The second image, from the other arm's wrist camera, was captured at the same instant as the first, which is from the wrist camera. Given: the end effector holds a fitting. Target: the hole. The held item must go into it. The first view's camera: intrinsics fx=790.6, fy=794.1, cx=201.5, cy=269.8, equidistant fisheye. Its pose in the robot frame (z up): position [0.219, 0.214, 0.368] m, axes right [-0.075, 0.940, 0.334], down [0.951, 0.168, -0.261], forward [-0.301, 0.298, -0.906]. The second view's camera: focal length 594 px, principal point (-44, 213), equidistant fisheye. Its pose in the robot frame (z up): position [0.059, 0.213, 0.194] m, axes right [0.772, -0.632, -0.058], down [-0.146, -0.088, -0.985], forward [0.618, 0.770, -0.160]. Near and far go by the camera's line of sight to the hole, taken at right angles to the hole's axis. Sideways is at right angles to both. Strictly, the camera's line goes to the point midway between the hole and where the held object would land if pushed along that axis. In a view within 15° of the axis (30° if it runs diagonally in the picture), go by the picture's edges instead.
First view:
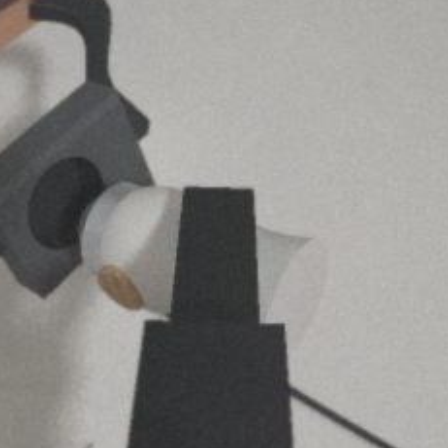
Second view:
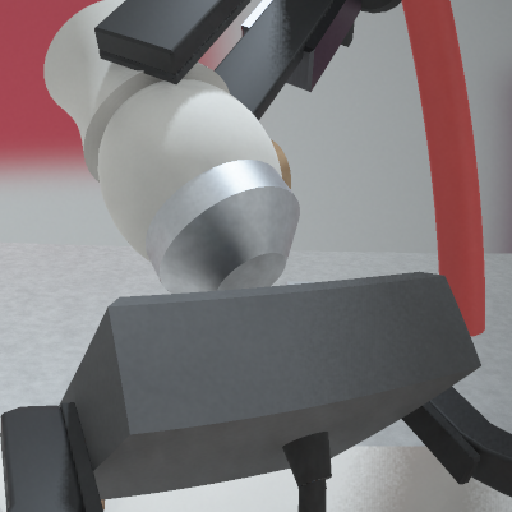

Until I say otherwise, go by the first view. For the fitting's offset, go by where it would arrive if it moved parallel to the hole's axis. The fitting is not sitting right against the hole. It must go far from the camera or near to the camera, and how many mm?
Near to the camera, by 2 mm.
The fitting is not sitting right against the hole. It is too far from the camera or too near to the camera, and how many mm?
Too far from the camera, by 2 mm.
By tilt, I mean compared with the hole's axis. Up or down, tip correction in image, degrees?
Up 4°
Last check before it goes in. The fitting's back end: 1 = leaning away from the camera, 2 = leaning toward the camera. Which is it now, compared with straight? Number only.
1
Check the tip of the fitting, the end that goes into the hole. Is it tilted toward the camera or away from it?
Toward the camera
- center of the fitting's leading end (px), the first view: (94, 221)
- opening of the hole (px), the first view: (67, 203)
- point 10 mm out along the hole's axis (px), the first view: (89, 214)
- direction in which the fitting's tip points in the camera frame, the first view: [-0.83, -0.33, 0.45]
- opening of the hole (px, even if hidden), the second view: (276, 335)
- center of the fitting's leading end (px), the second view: (251, 279)
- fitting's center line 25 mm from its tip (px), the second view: (186, 171)
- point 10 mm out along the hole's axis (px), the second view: (257, 276)
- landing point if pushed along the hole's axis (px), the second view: (271, 342)
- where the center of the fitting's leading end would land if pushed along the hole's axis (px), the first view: (69, 209)
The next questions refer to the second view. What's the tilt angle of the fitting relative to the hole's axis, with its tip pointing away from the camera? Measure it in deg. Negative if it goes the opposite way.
-1
